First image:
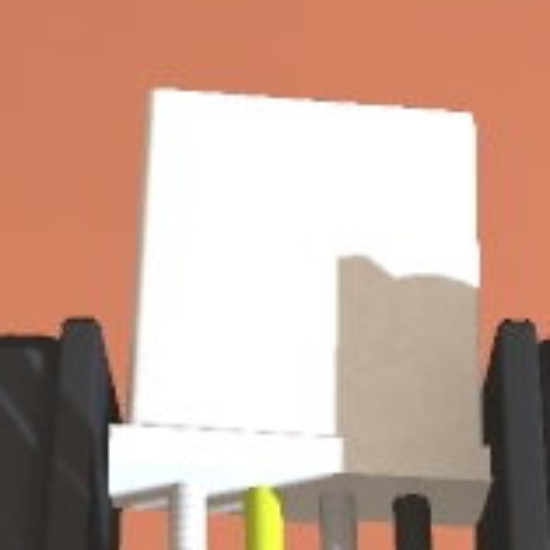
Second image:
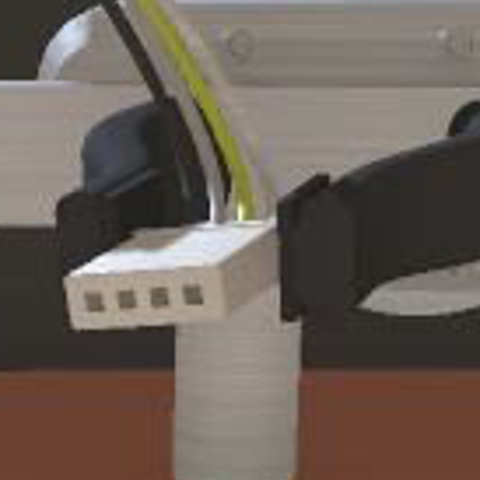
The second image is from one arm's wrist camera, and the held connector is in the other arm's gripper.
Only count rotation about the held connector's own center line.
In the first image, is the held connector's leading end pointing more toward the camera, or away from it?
away

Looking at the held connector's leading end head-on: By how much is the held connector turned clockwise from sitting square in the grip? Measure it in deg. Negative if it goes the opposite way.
-6

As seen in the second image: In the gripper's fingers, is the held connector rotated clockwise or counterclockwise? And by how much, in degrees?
6° counterclockwise
